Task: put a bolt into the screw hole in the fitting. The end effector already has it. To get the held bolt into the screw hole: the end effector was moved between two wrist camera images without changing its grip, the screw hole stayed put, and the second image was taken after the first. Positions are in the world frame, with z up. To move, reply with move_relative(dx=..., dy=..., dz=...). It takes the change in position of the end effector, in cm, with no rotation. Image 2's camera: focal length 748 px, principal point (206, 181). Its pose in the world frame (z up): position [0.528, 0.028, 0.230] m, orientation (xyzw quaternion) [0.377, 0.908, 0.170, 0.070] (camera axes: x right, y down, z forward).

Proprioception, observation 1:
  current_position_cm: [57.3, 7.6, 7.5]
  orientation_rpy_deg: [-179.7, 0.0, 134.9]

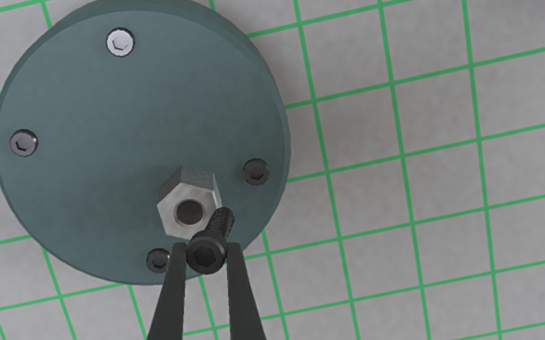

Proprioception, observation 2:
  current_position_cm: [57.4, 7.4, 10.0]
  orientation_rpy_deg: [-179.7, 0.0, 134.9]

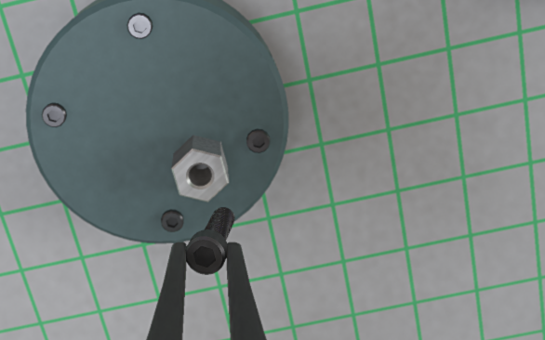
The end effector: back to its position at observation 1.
move_relative(dx=-0.1, dy=0.2, dz=-2.5)

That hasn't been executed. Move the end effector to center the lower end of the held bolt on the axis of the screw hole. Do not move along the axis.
move_relative(dx=0.4, dy=-0.4, dz=0.0)
